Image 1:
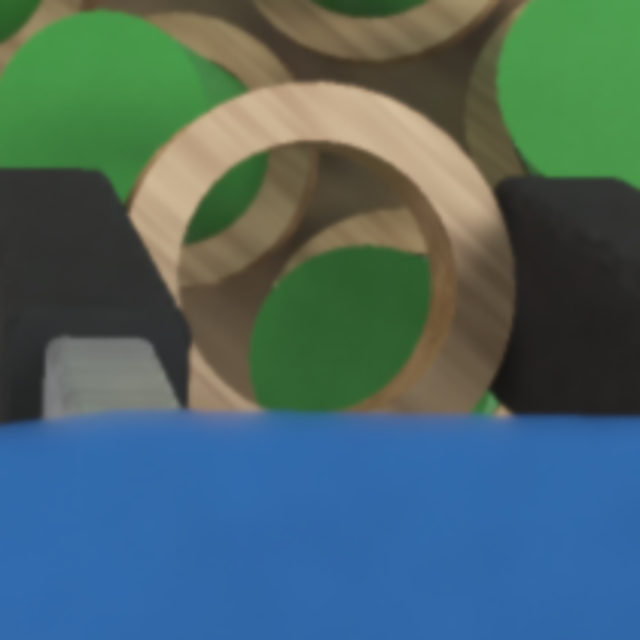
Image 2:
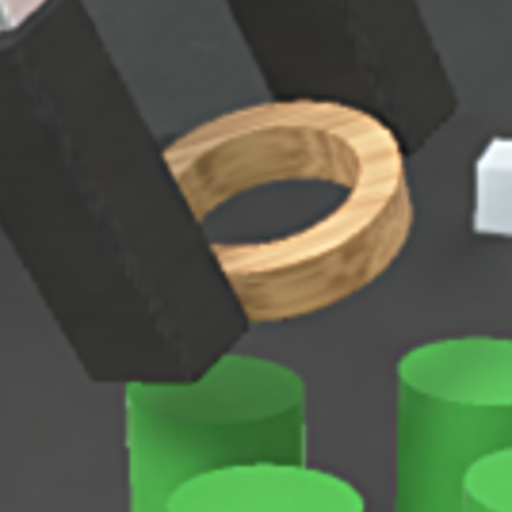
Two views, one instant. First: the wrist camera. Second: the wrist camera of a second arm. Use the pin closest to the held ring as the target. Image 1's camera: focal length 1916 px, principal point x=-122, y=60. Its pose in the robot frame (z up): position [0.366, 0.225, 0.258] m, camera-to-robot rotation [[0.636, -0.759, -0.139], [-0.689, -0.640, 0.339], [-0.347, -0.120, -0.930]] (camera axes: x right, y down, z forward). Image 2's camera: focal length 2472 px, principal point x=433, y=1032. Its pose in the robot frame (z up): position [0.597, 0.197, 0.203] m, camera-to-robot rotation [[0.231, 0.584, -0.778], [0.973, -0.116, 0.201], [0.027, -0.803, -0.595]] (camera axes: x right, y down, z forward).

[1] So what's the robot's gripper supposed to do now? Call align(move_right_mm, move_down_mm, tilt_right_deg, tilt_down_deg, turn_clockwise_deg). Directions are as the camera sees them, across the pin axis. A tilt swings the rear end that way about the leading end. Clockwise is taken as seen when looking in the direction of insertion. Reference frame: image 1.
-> align(2.9, 6.2, -21, 0, 0)
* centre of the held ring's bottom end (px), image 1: x=297, y=280
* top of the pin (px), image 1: x=367, y=363
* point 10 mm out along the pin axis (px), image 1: x=353, y=367
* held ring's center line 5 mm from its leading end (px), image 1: x=313, y=279
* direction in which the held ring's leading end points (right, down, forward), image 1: [-0.01, 0.13, 0.99]
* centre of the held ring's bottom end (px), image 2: x=278, y=236
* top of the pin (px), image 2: x=215, y=388
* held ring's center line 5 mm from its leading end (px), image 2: x=267, y=193
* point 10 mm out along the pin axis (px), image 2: x=213, y=294
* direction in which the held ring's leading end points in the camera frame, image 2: [0.17, 0.58, 0.80]
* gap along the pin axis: 16.5 mm
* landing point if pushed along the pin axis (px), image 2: x=280, y=393
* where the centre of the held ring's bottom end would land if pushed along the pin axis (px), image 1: x=327, y=283
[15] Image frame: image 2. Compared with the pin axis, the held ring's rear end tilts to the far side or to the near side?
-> near side
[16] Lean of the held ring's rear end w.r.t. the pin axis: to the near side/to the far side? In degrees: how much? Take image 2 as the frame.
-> 17° to the near side
